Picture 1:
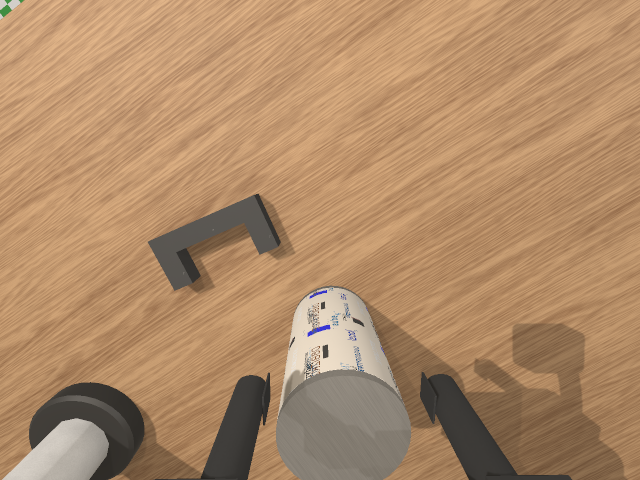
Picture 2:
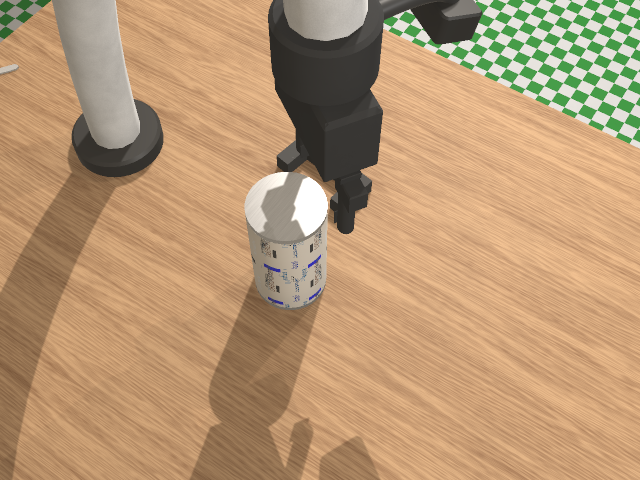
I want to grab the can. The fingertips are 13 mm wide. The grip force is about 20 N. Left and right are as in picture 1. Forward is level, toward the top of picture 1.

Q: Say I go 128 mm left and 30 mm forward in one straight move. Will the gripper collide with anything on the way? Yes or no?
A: No
